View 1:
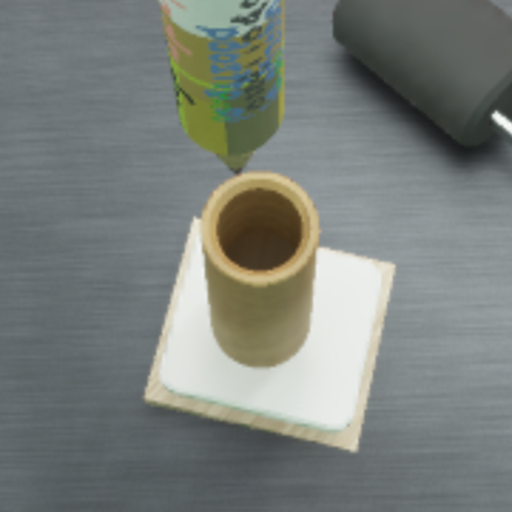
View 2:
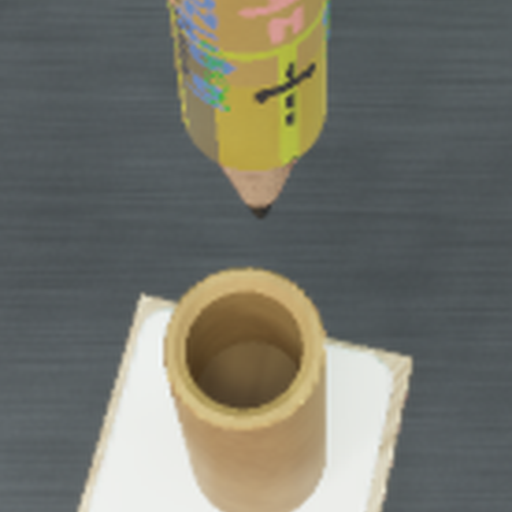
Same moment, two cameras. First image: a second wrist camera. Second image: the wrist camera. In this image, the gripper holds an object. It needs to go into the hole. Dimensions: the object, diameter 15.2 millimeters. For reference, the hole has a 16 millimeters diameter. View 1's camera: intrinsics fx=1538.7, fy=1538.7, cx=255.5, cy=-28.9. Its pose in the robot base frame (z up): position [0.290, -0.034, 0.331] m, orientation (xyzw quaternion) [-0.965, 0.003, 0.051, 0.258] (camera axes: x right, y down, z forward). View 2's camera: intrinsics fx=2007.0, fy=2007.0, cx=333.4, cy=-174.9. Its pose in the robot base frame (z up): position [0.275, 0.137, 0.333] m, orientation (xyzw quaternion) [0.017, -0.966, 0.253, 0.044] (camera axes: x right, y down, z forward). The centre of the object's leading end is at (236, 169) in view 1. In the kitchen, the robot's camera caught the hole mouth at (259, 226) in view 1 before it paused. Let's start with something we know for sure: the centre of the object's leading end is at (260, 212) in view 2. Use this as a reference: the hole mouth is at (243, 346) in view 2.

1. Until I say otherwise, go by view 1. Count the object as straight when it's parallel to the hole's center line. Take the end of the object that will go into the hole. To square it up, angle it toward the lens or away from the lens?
Toward the lens
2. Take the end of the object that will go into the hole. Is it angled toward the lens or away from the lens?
Away from the lens
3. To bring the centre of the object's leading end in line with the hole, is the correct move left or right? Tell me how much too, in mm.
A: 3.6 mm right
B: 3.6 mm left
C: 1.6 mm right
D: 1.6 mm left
A
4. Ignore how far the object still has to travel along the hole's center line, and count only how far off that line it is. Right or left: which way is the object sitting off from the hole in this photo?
left
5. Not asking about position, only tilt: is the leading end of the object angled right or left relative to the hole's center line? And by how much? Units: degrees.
1° right
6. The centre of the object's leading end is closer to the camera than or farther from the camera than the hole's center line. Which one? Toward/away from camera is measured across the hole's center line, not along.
closer
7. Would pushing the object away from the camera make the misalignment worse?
No
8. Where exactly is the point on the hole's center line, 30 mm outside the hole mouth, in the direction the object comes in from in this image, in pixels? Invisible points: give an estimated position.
(258, 166)
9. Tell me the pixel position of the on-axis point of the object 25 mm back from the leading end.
(231, 114)
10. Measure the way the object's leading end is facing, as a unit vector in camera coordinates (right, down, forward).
[0.02, 0.43, 0.90]
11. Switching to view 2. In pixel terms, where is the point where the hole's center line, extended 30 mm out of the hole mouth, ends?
(234, 275)
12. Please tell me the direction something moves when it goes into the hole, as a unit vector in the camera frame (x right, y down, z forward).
[0.00, 0.51, 0.86]
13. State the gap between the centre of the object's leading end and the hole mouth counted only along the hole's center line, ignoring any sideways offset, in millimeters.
39.6
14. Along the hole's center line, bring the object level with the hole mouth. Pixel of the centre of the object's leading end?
(270, 313)
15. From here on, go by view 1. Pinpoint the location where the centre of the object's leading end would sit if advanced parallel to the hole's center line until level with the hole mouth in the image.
(240, 250)
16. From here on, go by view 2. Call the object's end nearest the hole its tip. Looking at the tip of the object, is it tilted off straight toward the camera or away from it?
Toward
